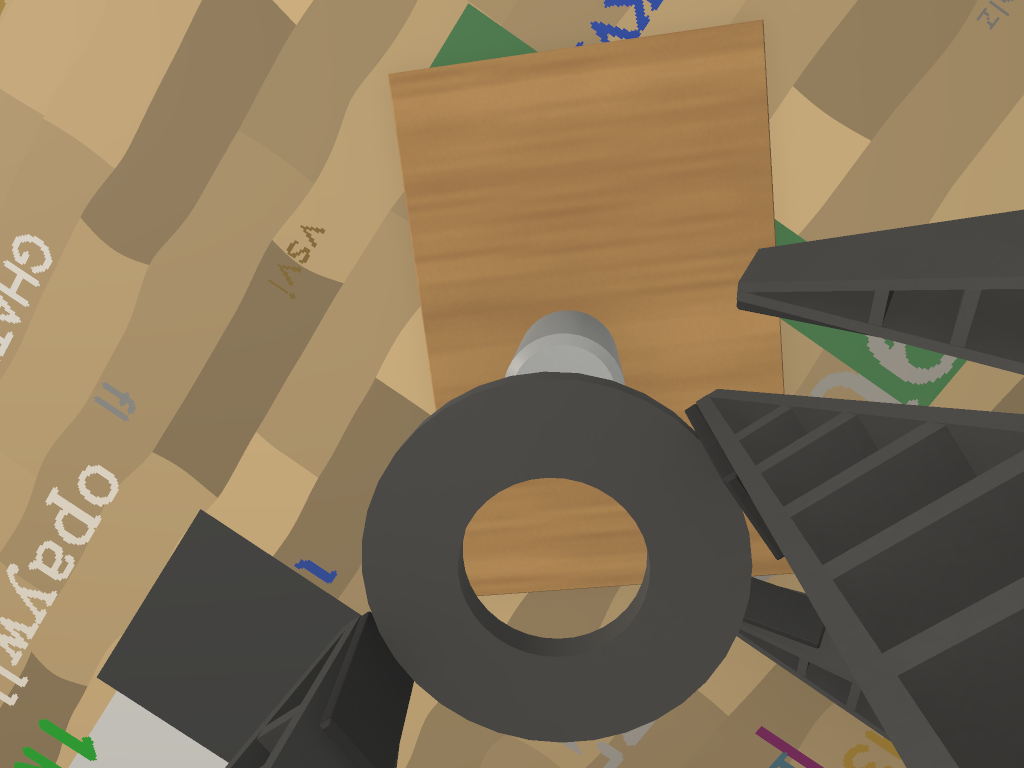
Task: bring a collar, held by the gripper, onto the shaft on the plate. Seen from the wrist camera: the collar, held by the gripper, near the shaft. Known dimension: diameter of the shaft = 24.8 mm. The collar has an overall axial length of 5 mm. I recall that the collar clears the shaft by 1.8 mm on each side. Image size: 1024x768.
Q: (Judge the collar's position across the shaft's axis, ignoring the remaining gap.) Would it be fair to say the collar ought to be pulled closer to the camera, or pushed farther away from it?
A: pulled
